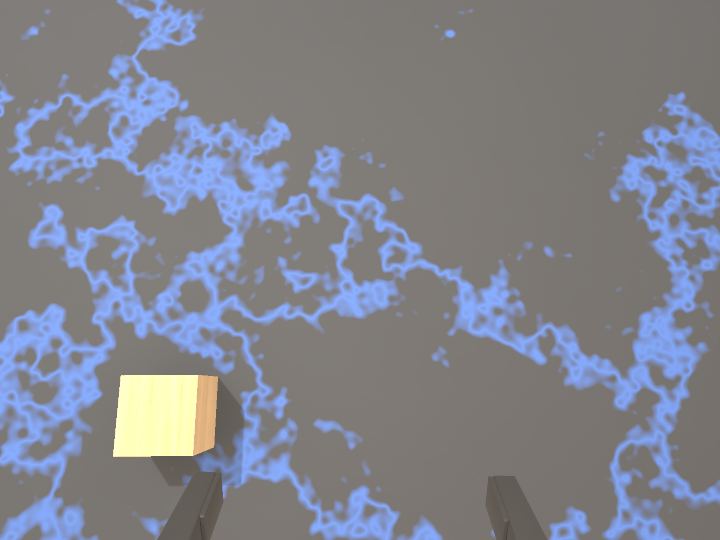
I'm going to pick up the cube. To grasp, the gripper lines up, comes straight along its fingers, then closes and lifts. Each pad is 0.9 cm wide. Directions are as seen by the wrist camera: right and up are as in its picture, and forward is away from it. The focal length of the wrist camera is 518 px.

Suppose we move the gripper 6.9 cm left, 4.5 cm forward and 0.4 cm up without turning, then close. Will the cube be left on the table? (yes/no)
no
